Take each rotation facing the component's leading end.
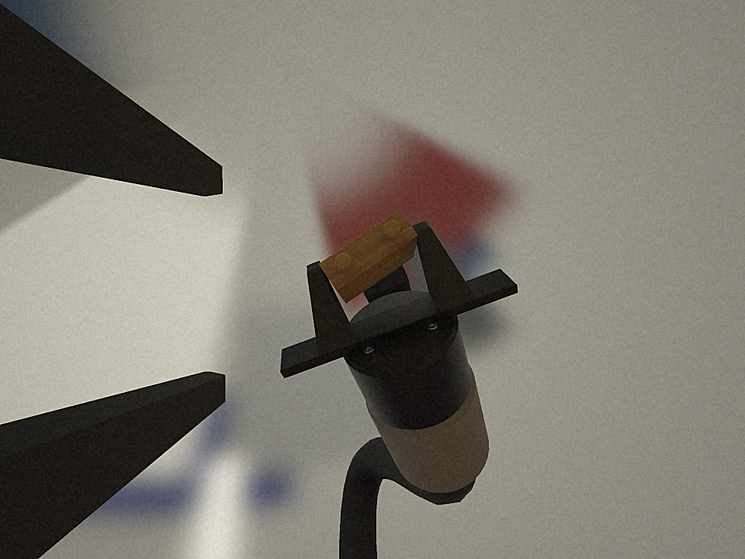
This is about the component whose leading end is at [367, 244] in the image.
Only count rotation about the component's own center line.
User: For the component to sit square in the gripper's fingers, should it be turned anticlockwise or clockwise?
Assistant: clockwise
